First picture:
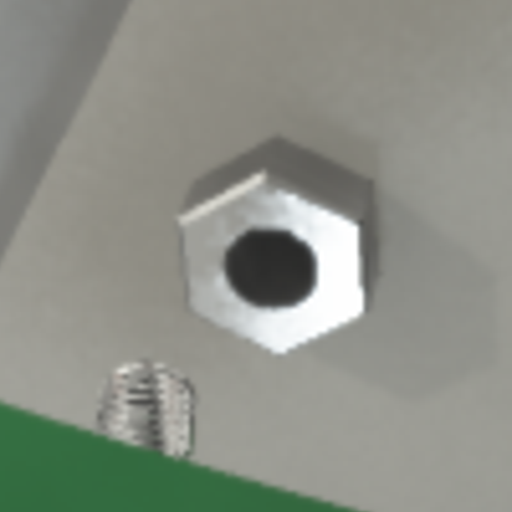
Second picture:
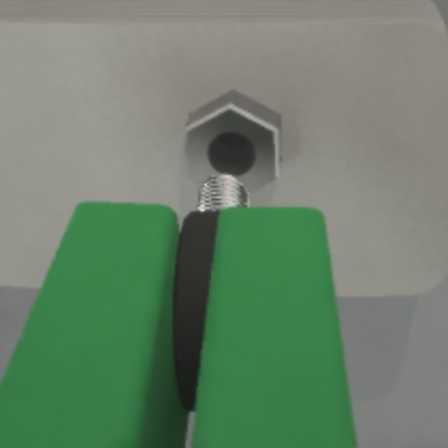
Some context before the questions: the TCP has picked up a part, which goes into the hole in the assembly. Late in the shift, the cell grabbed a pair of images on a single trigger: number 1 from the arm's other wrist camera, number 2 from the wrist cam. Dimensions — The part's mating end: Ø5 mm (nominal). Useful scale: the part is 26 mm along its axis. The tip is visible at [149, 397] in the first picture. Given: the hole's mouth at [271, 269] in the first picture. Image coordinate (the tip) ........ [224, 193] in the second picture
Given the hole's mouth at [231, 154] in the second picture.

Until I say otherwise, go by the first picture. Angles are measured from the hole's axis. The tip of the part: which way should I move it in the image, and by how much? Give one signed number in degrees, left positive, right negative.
-8°
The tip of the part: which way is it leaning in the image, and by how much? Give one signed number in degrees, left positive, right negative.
8°
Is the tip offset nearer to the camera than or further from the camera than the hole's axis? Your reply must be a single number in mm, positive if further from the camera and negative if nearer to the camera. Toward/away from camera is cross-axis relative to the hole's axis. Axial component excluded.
-1.6
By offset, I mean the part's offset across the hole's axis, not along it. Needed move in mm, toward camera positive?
-1.6 mm
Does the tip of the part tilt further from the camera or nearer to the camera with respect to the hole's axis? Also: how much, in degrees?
Nearer, 1°
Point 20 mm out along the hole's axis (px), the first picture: [206, 457]
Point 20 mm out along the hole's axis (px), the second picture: [214, 234]
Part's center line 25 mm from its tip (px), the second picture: [197, 369]
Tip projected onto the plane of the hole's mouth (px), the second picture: [239, 123]
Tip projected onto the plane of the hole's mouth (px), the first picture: [218, 225]
